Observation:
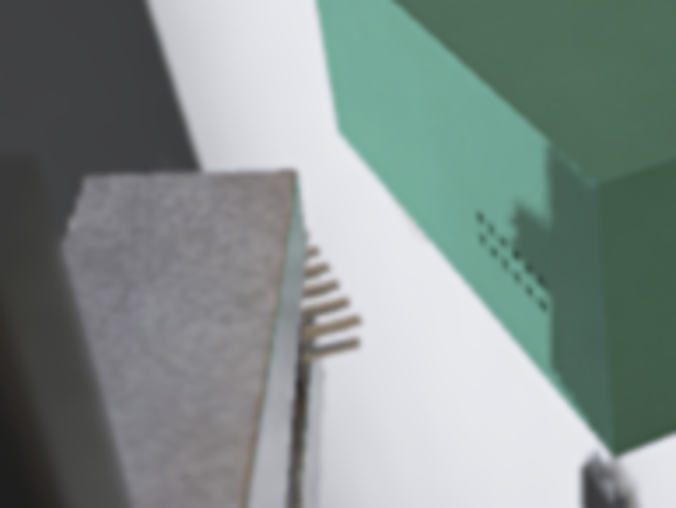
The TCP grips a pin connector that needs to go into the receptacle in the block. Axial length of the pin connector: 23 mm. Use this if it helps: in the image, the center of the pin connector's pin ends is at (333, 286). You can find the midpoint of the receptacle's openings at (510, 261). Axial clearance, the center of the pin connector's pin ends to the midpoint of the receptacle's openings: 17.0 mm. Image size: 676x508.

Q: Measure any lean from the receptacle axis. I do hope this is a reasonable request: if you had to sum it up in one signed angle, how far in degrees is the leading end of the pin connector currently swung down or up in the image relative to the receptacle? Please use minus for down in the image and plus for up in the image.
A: -5.3°

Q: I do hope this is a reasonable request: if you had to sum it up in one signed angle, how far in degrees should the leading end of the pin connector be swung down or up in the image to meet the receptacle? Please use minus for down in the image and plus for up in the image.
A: +5.3°

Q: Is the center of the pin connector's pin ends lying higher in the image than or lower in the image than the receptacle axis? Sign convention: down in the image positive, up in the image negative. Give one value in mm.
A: -3.1

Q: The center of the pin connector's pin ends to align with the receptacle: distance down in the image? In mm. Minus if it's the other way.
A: +3.1

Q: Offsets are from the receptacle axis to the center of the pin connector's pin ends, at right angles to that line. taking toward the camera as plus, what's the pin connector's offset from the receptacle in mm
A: +1.5 mm

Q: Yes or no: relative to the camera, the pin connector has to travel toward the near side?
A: No

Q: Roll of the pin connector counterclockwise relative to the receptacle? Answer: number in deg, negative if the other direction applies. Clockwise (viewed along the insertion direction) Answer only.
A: -7.7

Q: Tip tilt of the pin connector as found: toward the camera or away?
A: As found, the tip is tilted 4.8° away from the camera.

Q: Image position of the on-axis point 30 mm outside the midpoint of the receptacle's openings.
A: (203, 368)

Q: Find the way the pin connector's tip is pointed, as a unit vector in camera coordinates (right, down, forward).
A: [0.91, -0.20, 0.36]

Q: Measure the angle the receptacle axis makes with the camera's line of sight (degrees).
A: 71.4

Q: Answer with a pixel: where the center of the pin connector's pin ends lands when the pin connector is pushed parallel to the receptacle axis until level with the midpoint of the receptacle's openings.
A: (504, 228)
